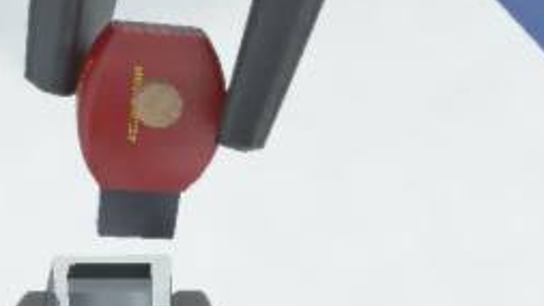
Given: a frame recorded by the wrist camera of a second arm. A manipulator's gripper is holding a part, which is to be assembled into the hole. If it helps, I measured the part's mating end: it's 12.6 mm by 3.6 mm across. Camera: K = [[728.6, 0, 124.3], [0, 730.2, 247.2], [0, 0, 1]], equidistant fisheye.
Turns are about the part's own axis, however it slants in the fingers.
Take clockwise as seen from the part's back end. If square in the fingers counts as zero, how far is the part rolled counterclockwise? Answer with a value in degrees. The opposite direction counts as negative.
22

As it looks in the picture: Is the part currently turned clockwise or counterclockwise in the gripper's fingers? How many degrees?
22° counterclockwise

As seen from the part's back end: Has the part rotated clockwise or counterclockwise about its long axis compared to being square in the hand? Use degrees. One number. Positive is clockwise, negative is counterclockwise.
-22

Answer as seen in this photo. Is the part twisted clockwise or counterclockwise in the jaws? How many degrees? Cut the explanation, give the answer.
22° counterclockwise
